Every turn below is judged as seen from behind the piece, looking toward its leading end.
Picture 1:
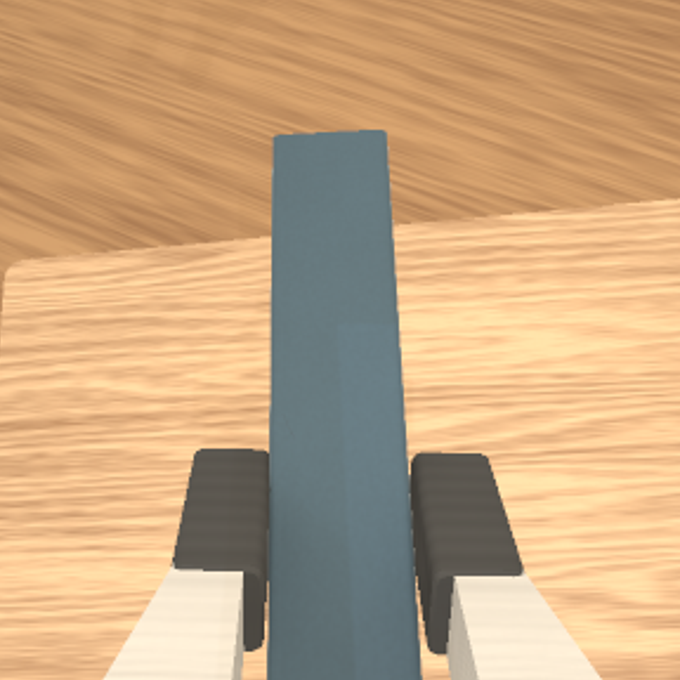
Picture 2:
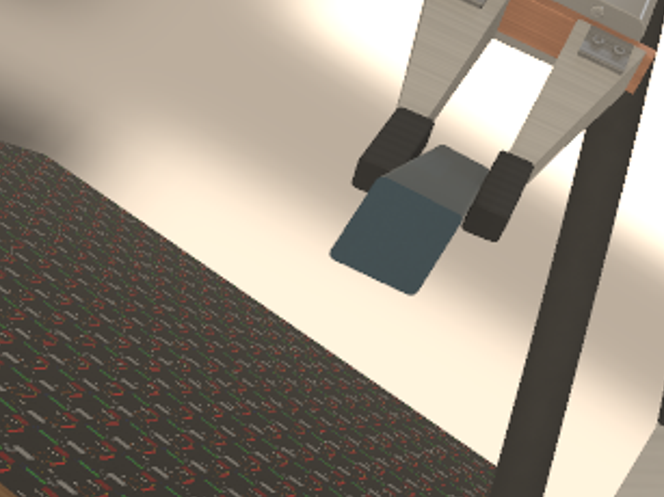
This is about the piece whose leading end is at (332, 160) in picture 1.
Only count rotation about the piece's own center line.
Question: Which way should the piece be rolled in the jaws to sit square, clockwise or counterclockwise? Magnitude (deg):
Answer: 5.5 degrees clockwise
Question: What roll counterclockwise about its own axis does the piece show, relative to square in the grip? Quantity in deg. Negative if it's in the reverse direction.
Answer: 5.5
